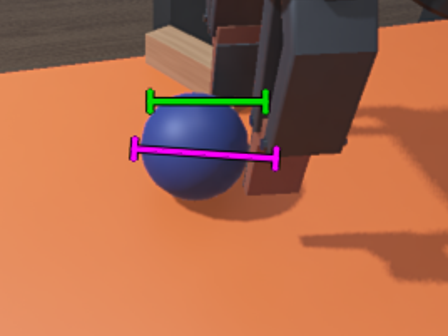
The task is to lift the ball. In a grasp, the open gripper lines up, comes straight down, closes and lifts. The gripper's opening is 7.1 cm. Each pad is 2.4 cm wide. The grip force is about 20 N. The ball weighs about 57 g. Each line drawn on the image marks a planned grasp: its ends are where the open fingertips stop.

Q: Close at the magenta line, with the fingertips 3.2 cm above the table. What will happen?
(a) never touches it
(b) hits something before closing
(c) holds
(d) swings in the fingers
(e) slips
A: c
